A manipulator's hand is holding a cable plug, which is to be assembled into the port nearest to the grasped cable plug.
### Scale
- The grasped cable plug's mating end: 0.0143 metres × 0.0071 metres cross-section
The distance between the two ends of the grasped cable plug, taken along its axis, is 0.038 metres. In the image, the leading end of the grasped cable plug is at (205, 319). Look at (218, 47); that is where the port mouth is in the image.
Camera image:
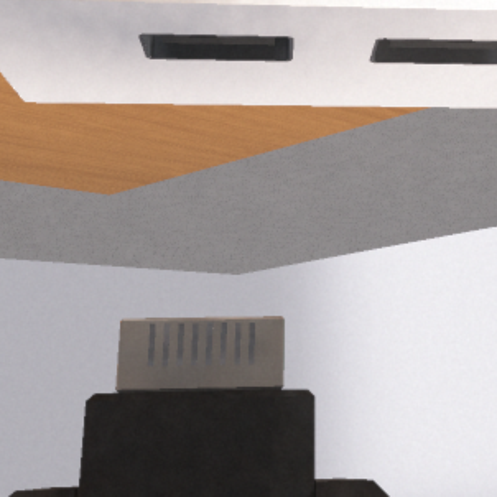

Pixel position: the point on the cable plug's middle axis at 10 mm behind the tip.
(200, 439)
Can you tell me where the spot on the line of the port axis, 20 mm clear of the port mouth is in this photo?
(209, 247)
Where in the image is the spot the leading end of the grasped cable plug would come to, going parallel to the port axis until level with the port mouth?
(217, 42)
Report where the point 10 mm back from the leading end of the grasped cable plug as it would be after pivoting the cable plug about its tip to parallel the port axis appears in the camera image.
(200, 439)
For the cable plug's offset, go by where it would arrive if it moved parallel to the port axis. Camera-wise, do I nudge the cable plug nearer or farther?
farther
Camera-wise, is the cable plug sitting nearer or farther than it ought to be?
nearer
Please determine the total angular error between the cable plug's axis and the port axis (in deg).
0°
